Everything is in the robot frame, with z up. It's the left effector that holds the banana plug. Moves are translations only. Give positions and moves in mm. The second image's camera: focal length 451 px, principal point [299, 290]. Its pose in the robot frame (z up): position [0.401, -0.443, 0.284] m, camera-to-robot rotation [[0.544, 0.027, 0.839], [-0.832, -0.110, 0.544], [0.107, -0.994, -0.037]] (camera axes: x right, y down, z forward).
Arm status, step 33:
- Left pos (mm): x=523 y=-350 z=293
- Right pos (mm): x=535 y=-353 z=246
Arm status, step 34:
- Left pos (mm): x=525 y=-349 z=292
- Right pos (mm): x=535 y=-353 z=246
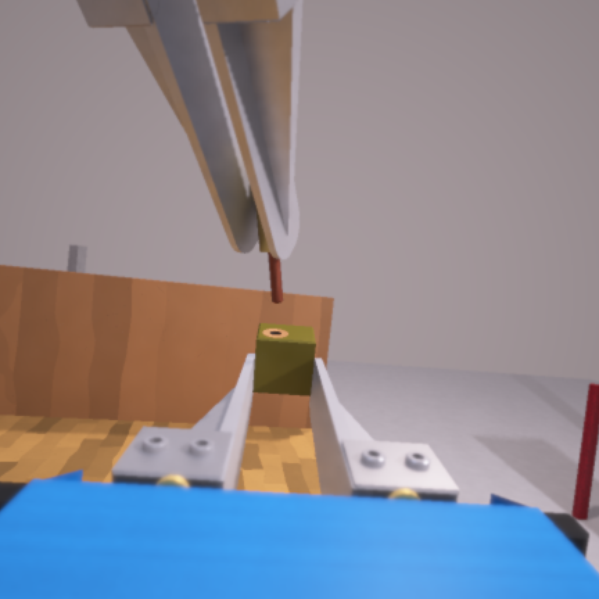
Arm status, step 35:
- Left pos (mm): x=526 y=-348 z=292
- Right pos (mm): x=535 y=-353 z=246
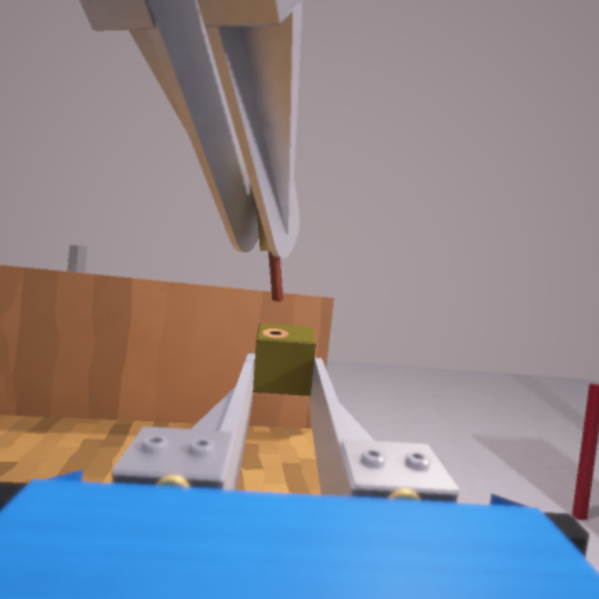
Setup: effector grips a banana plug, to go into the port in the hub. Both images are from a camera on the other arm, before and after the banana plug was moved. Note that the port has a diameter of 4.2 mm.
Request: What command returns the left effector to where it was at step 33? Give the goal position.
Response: x=523 y=-350 z=293
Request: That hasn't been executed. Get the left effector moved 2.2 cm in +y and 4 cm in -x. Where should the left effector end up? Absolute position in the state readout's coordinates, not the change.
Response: x=486 y=-326 z=292
